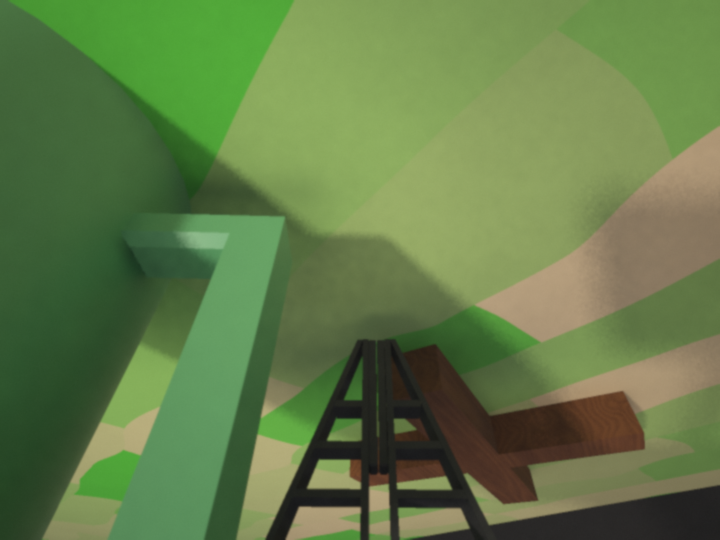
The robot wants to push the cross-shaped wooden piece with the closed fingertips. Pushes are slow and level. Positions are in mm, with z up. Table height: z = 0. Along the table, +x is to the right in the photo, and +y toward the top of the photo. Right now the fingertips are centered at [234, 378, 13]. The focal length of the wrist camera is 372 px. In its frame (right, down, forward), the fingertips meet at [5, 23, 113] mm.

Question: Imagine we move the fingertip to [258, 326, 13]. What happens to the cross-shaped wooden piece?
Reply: It slides along with almost no turn.
